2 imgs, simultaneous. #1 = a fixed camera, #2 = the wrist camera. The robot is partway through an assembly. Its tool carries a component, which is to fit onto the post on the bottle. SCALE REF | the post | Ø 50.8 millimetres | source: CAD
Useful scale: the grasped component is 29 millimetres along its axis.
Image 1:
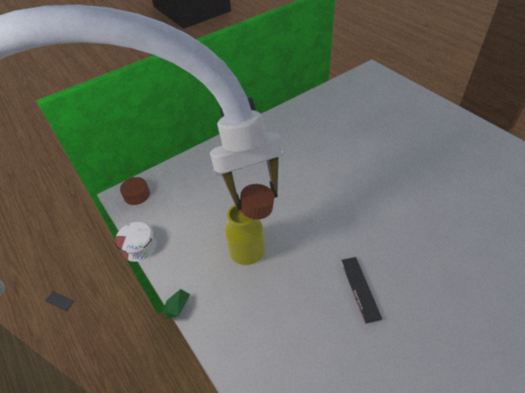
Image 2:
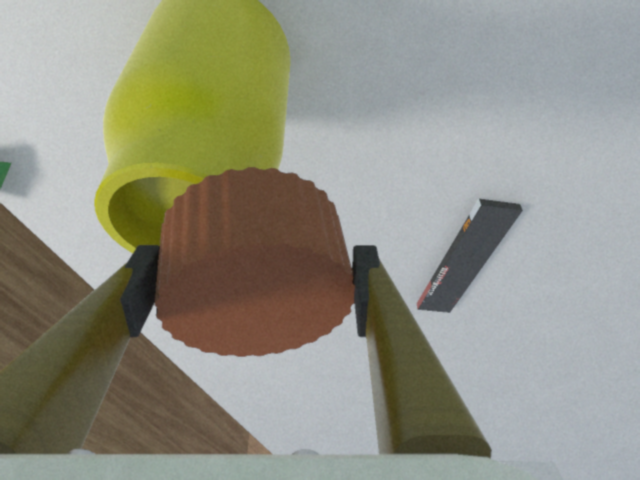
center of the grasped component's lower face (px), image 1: (256, 207)
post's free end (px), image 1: (241, 213)
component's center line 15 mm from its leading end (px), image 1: (256, 201)
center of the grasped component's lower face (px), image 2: (253, 234)
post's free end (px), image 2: (173, 223)
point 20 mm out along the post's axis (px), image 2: (160, 271)
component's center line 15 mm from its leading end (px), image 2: (256, 270)
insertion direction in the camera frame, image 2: [0.00, -0.76, 0.66]
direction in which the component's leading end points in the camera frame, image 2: [-0.15, -0.75, 0.65]
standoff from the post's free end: 4.5 mm
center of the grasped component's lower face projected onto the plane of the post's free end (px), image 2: (254, 224)
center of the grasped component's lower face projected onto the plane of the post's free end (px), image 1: (256, 208)
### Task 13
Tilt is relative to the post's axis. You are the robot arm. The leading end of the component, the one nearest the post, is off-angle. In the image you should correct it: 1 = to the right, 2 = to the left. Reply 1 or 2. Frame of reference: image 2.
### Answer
1
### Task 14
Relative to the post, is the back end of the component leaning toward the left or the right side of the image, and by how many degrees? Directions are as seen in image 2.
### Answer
Toward the right side, 8 degrees
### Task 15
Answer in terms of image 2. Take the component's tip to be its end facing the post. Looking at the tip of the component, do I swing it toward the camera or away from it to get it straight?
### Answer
Toward
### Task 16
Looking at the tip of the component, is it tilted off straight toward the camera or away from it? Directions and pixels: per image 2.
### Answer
Away
